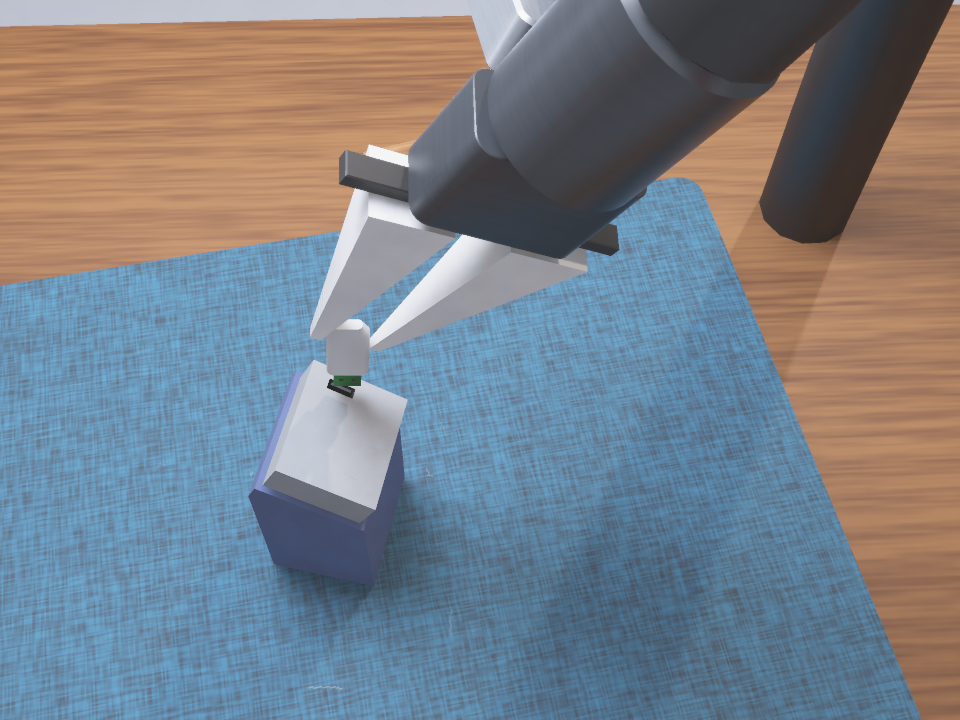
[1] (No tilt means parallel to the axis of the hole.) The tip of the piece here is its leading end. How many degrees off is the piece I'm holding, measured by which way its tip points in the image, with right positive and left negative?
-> 19°
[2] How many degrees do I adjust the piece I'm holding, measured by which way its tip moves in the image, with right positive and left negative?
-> -19°
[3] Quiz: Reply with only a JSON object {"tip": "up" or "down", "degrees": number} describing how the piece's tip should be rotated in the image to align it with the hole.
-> {"tip": "up", "degrees": 4}
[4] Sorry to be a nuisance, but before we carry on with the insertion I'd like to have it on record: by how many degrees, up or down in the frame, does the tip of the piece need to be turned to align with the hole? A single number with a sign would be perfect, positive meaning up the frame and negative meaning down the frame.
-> +4°
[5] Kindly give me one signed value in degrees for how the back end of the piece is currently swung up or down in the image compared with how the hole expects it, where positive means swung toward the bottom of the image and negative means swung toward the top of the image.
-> -4°
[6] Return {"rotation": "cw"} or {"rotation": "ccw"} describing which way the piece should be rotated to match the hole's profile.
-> {"rotation": "cw"}
